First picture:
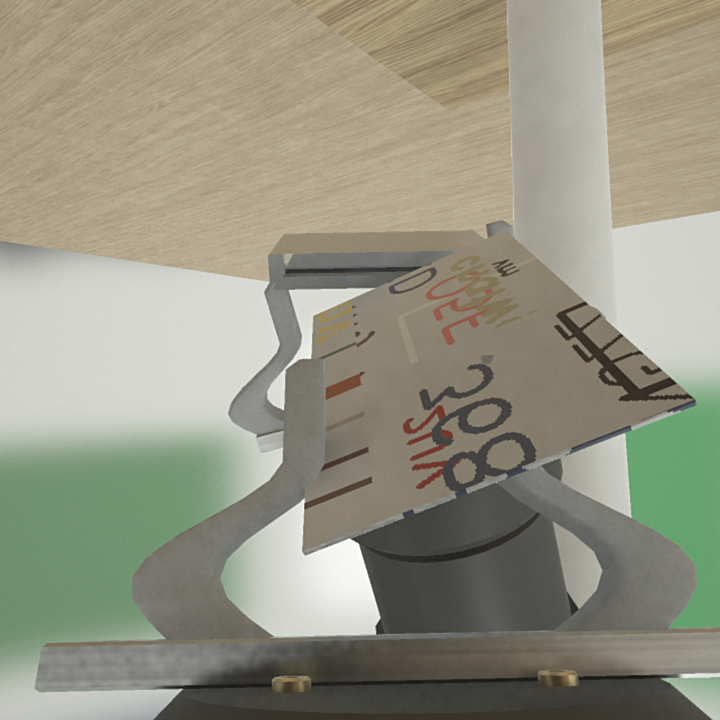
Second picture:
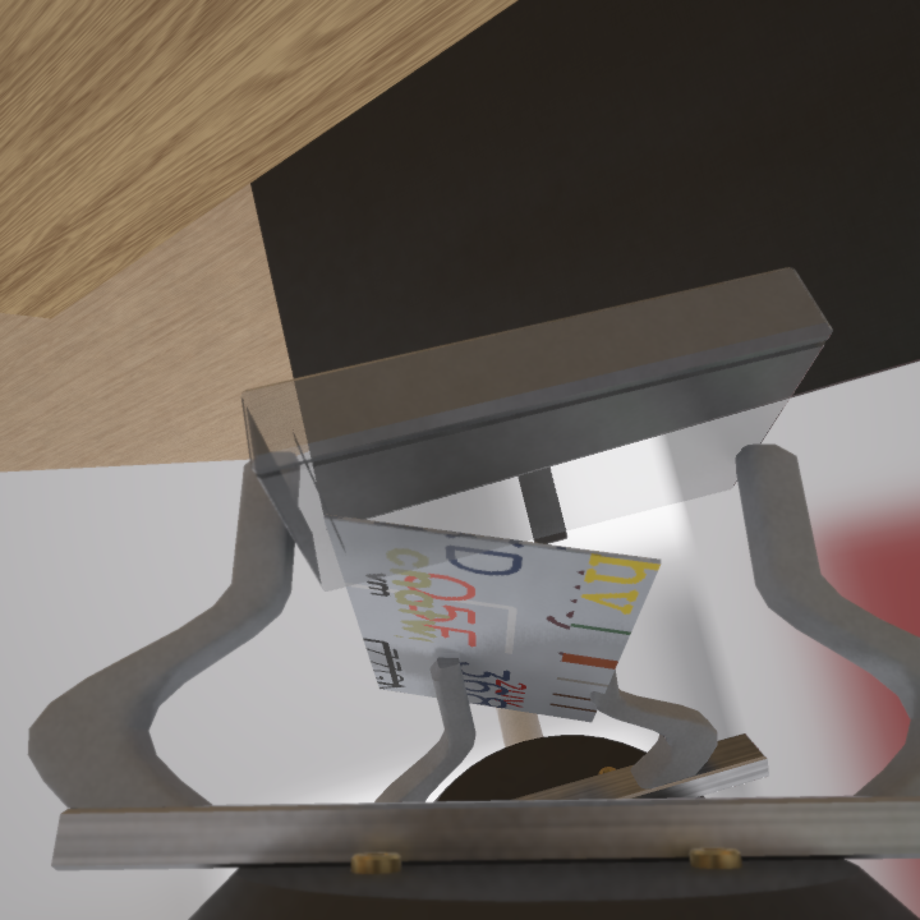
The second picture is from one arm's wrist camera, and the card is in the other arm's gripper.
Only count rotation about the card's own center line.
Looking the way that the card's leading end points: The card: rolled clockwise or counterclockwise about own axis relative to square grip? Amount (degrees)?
Counterclockwise, 23 deg

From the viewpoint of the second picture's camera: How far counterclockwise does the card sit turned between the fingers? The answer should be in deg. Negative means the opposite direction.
-23
